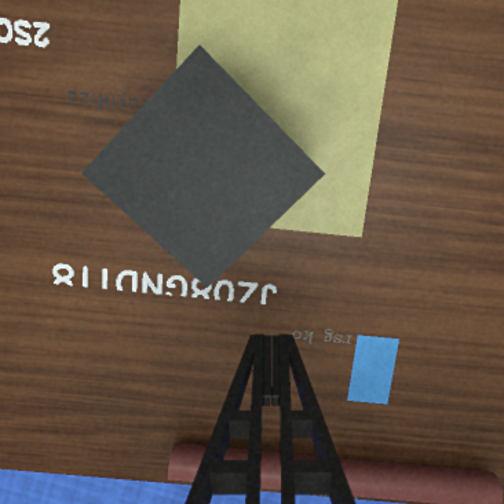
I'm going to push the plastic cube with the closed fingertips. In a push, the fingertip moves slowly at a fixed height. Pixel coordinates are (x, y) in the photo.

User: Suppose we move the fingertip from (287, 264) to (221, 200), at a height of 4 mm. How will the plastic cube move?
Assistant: It slides, and turns clockwise by about 20° (seen from above).
